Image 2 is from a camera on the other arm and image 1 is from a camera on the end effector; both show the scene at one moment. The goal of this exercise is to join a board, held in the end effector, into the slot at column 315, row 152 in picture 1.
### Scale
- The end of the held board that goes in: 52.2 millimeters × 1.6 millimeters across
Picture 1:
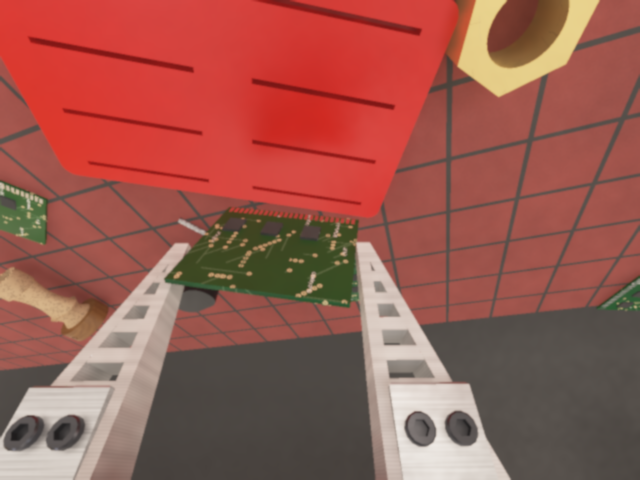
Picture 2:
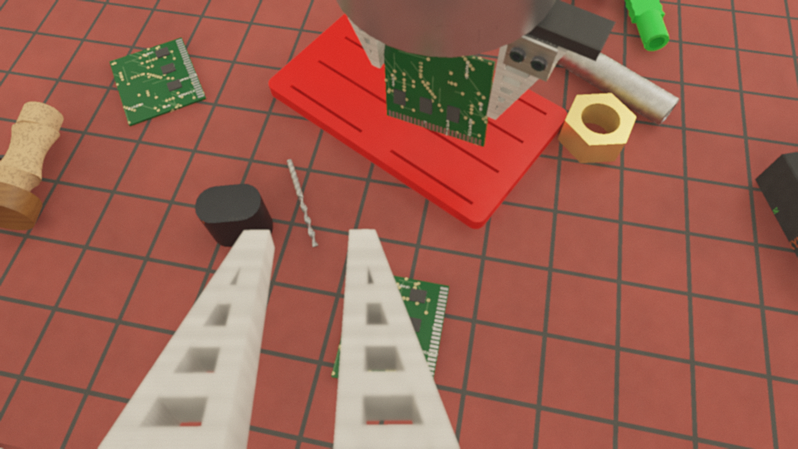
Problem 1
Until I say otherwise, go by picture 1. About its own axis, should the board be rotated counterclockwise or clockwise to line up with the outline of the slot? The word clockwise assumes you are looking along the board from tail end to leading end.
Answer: clockwise

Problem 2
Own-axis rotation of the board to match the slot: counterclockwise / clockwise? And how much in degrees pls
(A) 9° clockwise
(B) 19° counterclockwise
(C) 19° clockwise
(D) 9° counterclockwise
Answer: A

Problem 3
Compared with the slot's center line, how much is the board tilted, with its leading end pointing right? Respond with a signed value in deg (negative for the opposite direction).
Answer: 9

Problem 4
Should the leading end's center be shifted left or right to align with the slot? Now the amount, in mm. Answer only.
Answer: right, 6 mm

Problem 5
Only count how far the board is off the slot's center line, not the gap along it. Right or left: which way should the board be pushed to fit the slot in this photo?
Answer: It should be pushed to the right.

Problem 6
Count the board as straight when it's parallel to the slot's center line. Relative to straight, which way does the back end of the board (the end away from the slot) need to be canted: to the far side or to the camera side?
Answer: Far side

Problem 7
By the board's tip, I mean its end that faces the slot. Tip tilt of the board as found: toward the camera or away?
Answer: As found, the tip is tilted 12° away from the camera.

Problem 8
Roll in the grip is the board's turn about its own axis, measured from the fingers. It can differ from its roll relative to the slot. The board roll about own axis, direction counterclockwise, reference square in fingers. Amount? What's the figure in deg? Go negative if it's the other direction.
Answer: -1

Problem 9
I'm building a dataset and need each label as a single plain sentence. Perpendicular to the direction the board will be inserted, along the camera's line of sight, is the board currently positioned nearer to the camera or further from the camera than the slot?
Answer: It is positioned further from the camera.

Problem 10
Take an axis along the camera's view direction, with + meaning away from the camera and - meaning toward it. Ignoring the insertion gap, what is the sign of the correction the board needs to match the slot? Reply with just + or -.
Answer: -
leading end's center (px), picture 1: [292, 214]
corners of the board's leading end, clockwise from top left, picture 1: [231, 206], [357, 219], [357, 222], [231, 210]
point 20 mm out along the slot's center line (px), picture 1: [312, 180]
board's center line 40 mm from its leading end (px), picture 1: [258, 282]
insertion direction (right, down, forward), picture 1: [0.03, -0.73, 0.68]
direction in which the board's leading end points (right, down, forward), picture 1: [0.16, -0.55, 0.82]
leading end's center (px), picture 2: [434, 130]
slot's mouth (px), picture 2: [457, 146]
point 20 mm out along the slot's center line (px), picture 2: [460, 123]
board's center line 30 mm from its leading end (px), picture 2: [436, 76]
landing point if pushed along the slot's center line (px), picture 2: [432, 158]
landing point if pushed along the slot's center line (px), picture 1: [297, 178]

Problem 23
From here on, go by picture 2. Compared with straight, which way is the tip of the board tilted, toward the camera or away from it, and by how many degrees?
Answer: Toward the camera, 15°
